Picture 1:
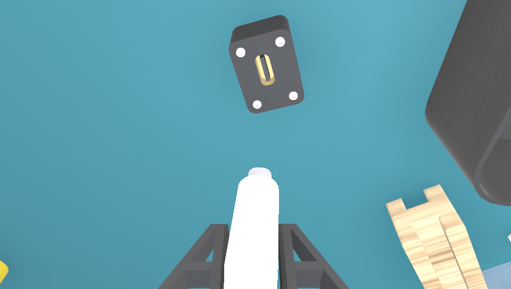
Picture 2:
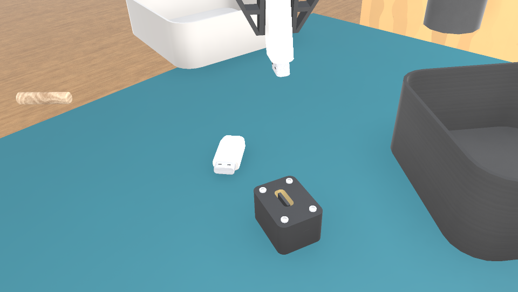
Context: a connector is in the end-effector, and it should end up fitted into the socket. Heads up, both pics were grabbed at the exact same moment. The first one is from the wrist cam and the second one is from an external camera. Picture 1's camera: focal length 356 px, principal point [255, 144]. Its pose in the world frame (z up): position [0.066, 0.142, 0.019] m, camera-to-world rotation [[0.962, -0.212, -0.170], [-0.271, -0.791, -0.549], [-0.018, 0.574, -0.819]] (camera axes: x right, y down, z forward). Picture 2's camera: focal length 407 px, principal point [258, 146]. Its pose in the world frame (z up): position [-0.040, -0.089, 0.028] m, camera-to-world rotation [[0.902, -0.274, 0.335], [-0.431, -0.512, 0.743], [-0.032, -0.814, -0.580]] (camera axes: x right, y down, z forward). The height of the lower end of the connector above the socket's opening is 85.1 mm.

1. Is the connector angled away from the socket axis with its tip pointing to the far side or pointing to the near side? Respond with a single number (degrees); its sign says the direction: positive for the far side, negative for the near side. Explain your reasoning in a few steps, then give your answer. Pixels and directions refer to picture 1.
If it were straight, the connector would be seen about 42° from end-on
It's seen about 37° from end-on
Its rear end leans 42 - 37 = 5° to the near side, so its tip points to the far side
So: 5

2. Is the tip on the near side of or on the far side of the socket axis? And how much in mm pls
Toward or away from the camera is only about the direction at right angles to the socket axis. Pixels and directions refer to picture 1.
0.5 mm to the far side

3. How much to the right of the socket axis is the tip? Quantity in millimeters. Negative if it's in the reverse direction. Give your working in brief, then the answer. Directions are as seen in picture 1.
Tip at [259, 189], socket at [265, 70]
Gap along the axis ≈ 85.1 mm
Pushed straight in, it lands at [261, 71]
Its miss has a component of 4.1 px left
Scale that way ≈ 2.06 px/mm
Offset = 4.1 / 2.06 = 2.0 mm
So: -2.0

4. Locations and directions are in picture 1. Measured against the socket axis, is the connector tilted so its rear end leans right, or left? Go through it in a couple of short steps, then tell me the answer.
Tip at [259, 189]
30 mm back along its center line: [252, 272]
If it were straight, that would be at [258, 281]
The difference has a component of 6.1 px left
At about 4.54 px/mm, that's 6.1 / 4.54 = 1.3 mm
Its rear end leans asin(1.3 / 30) = 2° that way, so its tip points right
So: Left

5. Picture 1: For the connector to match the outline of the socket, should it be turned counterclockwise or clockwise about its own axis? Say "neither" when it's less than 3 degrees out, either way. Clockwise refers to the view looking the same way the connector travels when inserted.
Counterclockwise

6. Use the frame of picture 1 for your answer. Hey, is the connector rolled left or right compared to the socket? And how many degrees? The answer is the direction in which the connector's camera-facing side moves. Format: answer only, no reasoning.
16 degrees right
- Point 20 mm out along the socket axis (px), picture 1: [265, 88]
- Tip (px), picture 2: [280, 71]
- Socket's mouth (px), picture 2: [283, 197]
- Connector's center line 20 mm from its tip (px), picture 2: [278, 30]
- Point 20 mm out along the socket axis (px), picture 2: [284, 172]
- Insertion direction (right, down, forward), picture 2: [0.03, 0.81, 0.58]
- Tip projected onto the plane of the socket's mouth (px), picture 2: [281, 198]
